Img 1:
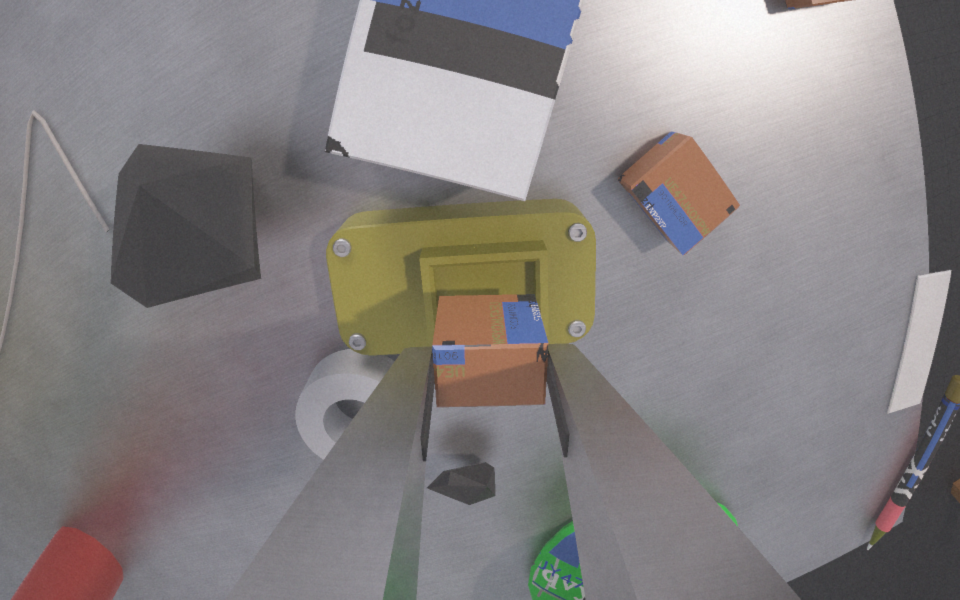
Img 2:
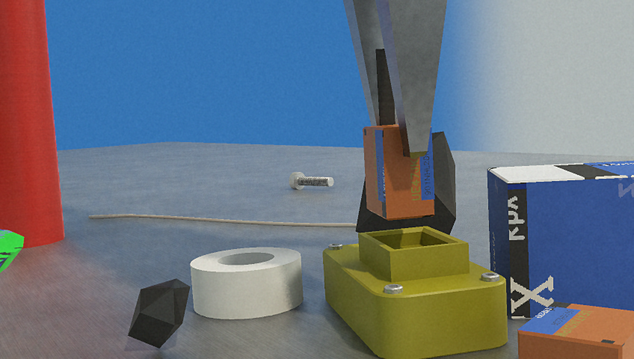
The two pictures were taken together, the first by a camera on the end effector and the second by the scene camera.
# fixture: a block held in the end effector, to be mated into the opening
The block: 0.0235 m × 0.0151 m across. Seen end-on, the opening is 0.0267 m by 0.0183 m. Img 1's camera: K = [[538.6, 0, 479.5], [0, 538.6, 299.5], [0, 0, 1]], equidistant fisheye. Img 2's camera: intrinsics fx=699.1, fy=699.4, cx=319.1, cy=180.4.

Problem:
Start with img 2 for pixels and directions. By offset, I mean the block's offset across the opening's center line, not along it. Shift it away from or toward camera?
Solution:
Away
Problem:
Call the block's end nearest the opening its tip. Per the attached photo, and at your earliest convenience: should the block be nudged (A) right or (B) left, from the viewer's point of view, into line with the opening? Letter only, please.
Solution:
A
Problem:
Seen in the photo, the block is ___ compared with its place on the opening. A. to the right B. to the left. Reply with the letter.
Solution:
B
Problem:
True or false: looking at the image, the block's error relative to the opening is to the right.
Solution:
False
